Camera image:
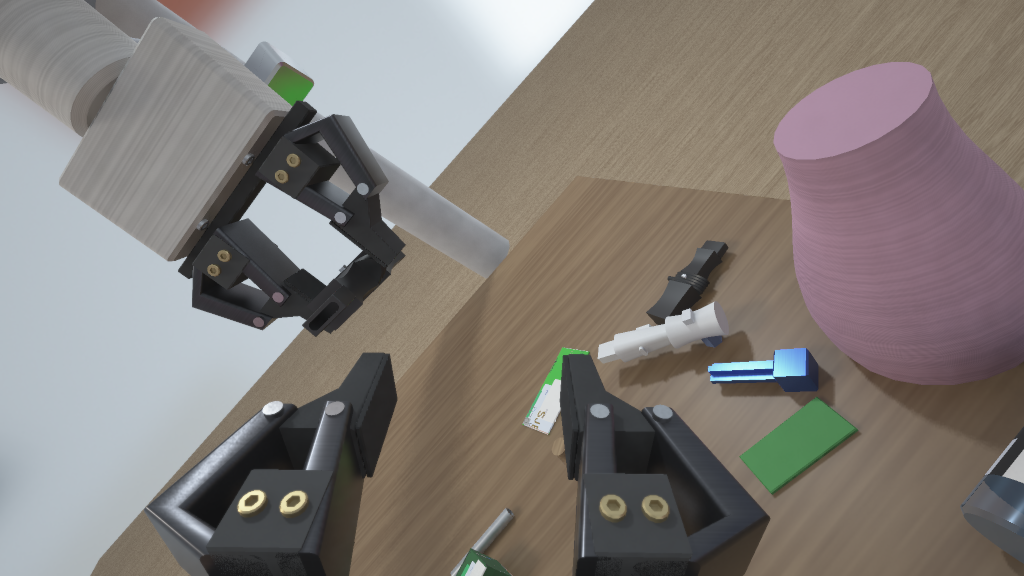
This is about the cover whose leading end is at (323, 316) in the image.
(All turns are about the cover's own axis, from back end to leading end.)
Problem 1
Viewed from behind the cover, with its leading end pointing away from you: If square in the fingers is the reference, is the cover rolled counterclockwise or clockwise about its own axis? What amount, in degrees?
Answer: Counterclockwise, 5°
